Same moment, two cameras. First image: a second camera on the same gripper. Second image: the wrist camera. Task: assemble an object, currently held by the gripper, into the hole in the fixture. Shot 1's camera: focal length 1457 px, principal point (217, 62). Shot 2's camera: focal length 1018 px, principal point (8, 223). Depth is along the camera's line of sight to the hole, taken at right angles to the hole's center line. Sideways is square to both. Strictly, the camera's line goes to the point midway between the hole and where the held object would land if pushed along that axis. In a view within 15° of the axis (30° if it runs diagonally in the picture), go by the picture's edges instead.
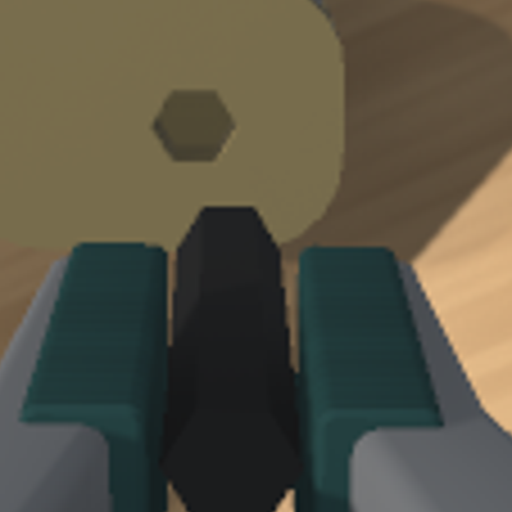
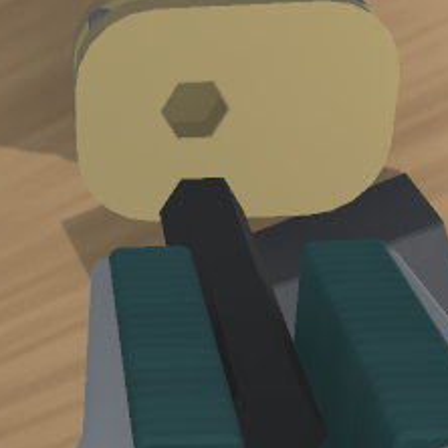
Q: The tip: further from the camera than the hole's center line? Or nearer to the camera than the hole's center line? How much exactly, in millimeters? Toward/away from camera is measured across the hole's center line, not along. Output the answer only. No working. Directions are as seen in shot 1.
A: further, 1.6 mm

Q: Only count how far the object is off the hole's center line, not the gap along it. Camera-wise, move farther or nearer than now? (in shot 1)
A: Nearer

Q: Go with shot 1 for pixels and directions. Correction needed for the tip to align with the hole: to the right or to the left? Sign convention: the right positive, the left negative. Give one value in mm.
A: -5.2

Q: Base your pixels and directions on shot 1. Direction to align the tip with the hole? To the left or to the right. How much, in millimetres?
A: left, 5.2 mm
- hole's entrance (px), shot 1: (194, 126)
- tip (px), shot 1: (228, 249)
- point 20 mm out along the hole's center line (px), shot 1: (189, 170)
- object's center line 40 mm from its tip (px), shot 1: (231, 418)
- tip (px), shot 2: (201, 210)
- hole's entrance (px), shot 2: (194, 111)
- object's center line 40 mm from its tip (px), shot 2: (251, 384)
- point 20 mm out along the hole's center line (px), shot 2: (212, 156)
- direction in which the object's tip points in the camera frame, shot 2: [0.04, -0.46, 0.89]
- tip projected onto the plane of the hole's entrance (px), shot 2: (165, 102)
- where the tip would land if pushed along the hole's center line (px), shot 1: (230, 140)
